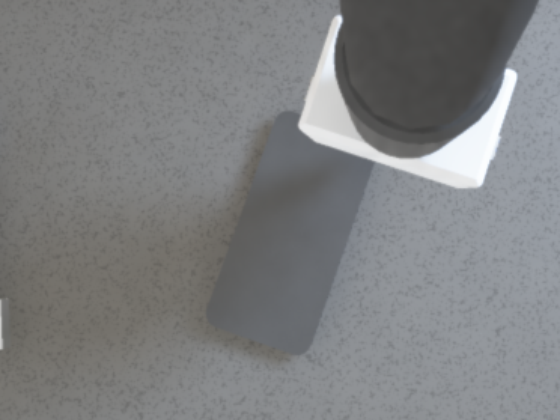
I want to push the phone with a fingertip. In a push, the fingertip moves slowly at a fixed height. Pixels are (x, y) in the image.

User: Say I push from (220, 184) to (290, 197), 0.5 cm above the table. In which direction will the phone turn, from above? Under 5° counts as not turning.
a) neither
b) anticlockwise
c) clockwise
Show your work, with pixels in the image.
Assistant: In the image, it goes mostly right.
The center of mass is at (293, 231).
The push's line passes above the center of mass.
Pushing right, above the center of mass, turns it clockwise.
Answer: c
